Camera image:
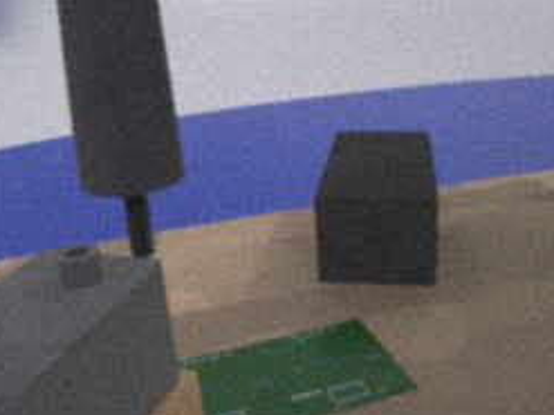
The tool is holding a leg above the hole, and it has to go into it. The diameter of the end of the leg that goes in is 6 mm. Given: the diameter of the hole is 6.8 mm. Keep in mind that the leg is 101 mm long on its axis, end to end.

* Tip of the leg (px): (143, 253)
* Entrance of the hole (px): (76, 252)
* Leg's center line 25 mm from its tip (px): (128, 151)
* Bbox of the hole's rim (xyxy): [63, 247, 88, 258]
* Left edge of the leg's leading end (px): (131, 255)
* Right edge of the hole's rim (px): (88, 250)
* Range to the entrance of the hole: 17.7 cm
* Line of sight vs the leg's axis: 66°
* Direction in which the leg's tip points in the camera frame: [0.11, 0.89, 0.45]
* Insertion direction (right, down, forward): [0.14, 0.89, 0.44]
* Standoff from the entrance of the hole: 6.4 mm
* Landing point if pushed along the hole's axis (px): (147, 277)
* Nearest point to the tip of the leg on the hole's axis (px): (71, 231)
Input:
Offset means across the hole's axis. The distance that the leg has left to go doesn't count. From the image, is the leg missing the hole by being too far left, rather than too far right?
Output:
No
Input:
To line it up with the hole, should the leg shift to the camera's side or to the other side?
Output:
the other side
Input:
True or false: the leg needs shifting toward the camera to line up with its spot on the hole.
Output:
False
